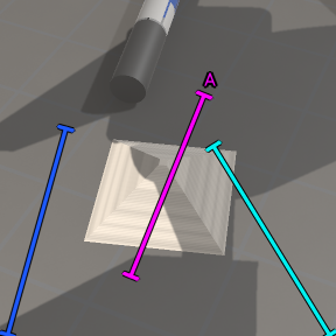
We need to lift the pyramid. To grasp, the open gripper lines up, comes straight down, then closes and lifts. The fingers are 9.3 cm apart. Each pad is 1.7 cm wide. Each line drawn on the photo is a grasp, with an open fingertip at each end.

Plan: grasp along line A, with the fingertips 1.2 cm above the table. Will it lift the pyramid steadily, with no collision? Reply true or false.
false
